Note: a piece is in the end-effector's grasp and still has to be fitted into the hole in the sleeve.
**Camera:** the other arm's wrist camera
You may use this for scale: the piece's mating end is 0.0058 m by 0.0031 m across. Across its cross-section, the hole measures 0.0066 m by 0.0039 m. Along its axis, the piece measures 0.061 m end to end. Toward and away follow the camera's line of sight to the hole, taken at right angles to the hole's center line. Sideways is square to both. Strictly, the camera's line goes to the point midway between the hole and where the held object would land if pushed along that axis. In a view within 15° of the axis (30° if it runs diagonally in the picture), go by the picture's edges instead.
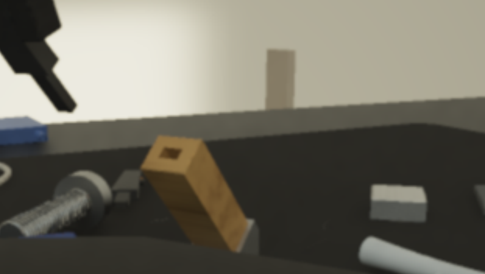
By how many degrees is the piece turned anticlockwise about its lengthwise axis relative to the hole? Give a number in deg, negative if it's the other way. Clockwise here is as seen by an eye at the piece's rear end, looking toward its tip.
0
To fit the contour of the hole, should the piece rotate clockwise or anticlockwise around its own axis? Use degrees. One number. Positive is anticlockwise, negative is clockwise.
0
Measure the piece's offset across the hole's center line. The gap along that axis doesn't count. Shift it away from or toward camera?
Toward
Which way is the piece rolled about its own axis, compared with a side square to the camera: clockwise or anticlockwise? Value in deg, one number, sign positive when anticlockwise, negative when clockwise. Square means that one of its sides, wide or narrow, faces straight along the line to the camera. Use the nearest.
34
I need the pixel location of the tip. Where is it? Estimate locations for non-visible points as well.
[68, 109]
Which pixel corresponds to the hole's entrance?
[170, 153]
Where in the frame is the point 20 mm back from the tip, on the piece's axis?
[28, 55]
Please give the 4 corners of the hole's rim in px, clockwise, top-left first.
[163, 147], [182, 149], [177, 159], [158, 157]
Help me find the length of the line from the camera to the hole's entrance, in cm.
18.9 cm
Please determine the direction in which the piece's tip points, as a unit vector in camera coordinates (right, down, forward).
[0.41, 0.58, 0.71]
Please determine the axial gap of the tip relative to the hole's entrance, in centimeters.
2.56
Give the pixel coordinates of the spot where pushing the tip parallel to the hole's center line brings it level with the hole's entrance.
[110, 166]
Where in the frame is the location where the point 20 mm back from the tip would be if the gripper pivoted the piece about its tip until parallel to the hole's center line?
[28, 55]
